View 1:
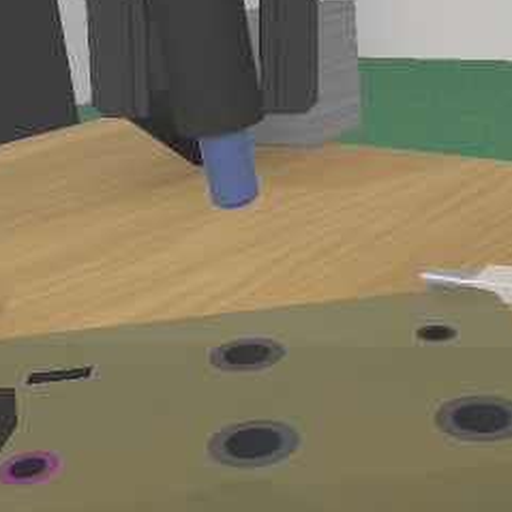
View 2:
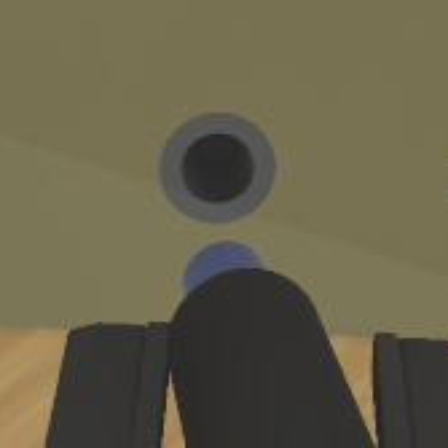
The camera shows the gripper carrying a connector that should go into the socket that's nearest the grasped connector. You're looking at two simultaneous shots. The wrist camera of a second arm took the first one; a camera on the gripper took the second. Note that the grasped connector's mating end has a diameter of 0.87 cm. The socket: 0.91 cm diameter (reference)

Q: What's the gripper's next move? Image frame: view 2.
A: Tilt the connector's rear end 4.4° to the left, pivoting on its tip. Shift the connector 0.001 m to the right and 0.001 m away from the viewer. Then push it straight in.
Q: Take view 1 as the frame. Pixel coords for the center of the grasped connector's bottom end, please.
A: [236, 203]
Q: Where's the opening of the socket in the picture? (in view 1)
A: [247, 354]
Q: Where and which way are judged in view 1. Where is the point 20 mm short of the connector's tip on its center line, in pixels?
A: [214, 89]
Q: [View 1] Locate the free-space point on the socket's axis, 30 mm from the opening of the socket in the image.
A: [228, 201]
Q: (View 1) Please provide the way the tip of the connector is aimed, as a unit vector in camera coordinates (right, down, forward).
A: [0.19, 0.89, 0.41]
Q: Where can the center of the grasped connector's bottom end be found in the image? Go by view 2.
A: [222, 275]
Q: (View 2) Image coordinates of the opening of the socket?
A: [217, 168]
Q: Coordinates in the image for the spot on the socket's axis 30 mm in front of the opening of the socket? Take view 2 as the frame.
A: [236, 280]
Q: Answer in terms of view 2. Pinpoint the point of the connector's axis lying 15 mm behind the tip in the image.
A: [245, 347]
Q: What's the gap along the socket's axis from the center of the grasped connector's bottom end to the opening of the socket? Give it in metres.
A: 0.030 m
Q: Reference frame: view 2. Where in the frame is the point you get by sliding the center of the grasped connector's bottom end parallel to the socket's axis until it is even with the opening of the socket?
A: [206, 165]
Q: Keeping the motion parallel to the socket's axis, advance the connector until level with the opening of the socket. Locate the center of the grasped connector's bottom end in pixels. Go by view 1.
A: [254, 354]
